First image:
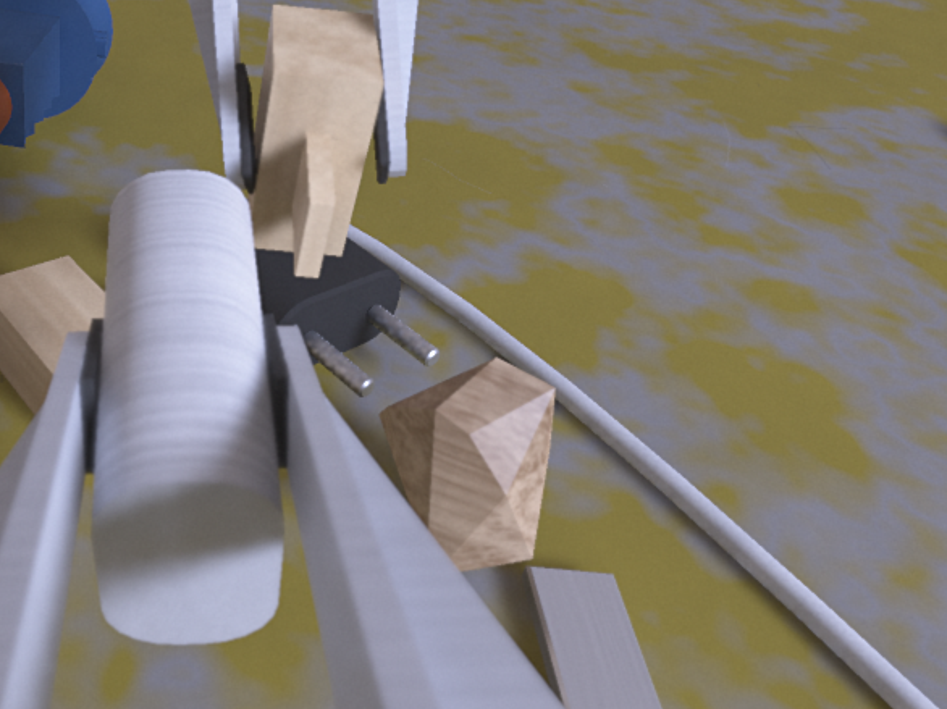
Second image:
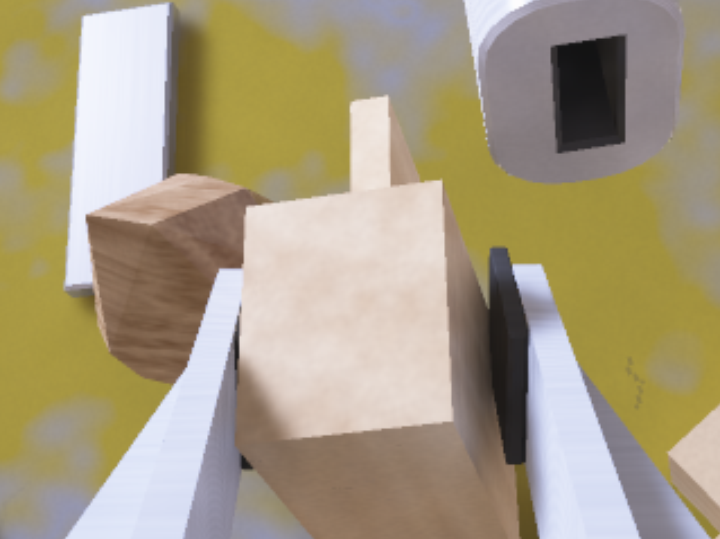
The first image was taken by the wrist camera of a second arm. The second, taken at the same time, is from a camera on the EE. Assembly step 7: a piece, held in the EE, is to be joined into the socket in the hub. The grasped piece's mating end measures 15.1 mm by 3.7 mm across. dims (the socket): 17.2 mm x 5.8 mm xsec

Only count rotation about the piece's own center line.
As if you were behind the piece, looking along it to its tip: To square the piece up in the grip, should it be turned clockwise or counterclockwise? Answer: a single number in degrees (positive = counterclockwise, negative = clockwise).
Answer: -12.8

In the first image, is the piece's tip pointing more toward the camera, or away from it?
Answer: Toward
